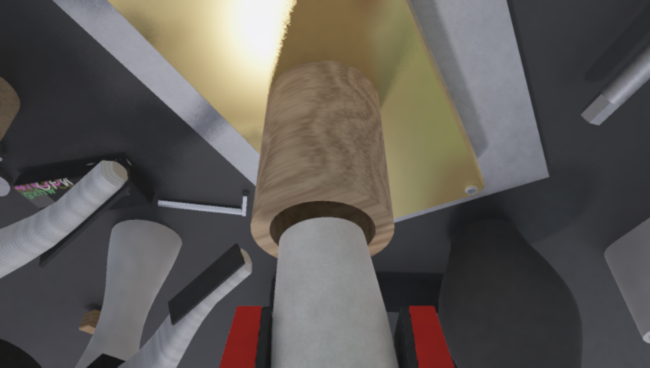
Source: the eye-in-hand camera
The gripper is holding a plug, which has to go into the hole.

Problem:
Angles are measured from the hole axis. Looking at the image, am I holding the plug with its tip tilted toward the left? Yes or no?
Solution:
Yes

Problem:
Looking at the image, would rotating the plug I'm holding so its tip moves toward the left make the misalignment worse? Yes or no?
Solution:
Yes

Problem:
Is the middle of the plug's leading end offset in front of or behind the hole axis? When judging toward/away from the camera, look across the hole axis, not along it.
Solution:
behind

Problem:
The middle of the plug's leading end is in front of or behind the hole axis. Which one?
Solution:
behind

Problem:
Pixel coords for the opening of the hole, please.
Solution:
(322, 232)

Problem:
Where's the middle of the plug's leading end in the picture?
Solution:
(322, 241)

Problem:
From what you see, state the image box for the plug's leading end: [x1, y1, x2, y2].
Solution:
[279, 217, 364, 263]

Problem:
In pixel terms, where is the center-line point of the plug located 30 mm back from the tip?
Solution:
(333, 362)

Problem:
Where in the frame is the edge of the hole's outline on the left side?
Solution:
(269, 232)

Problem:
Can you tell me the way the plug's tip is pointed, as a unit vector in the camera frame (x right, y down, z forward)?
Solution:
[-0.09, -0.77, 0.63]

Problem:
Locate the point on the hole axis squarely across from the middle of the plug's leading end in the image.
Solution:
(322, 236)

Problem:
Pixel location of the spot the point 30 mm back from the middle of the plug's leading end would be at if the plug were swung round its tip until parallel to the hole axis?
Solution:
(321, 363)

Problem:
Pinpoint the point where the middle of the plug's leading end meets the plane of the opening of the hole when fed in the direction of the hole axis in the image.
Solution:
(322, 238)
